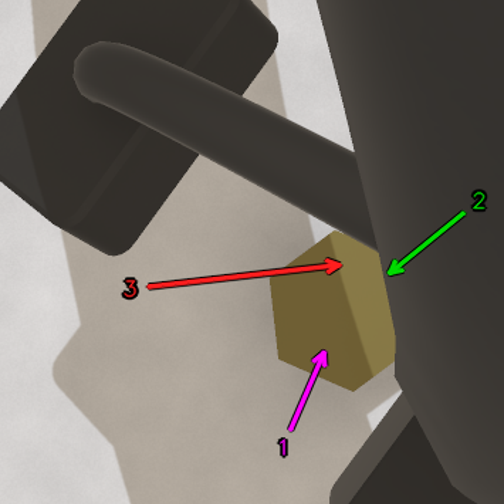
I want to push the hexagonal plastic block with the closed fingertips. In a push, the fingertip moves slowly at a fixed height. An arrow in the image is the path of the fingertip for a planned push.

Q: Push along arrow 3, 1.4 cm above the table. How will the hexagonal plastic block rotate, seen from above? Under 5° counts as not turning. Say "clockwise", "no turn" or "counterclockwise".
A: clockwise
